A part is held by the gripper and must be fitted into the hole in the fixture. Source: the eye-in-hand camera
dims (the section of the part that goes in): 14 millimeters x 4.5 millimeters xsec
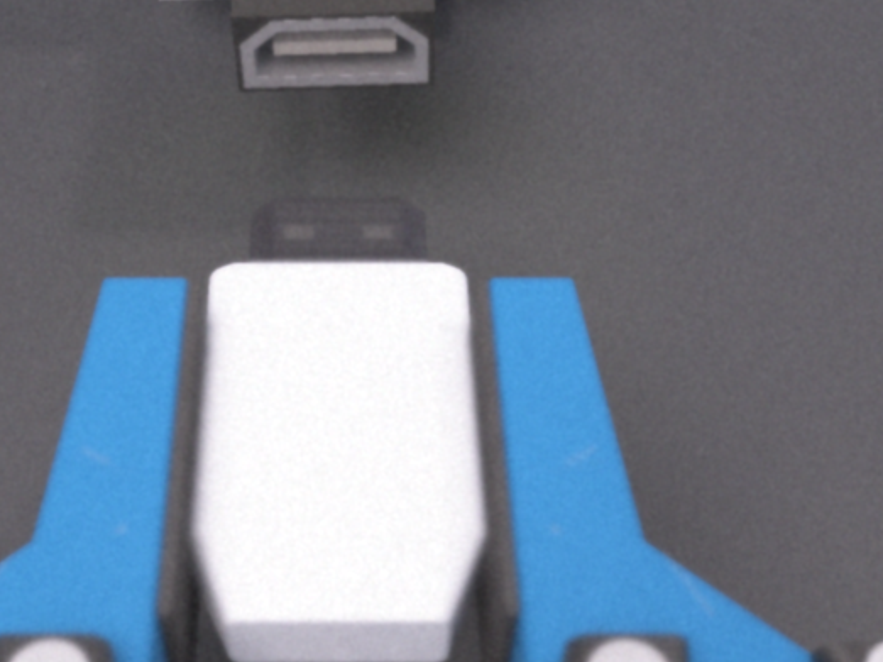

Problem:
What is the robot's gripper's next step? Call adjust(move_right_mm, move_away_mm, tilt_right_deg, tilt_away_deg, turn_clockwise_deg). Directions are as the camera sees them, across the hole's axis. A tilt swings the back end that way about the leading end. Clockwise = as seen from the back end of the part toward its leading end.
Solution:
adjust(-0.3, 0.0, 0, 0, -2)
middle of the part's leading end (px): [338, 214]
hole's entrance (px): [334, 52]
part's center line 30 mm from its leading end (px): [338, 528]
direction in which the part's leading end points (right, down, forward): [0.00, -0.72, 0.69]
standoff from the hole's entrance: 21.0 mm
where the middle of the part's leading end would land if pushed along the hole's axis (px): [338, 52]
